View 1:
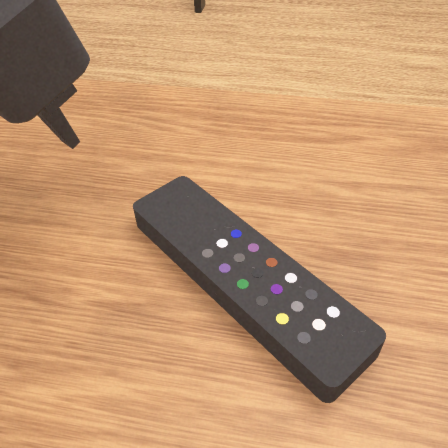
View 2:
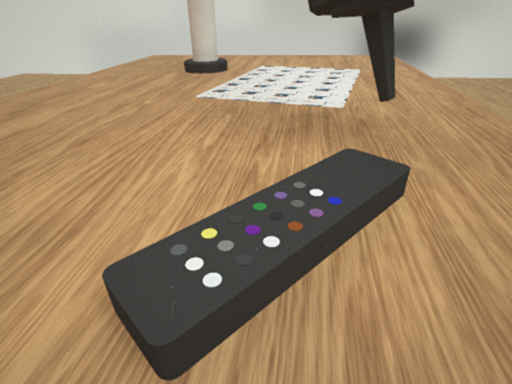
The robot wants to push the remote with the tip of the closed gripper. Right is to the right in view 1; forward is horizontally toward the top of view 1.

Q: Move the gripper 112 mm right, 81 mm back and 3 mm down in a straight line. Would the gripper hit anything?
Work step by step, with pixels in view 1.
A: Path of the gripper's tip: (71, 142) to (228, 224)
Height above the table: 41 mm to 39 mm
Nothing is in the way.
Answer: No
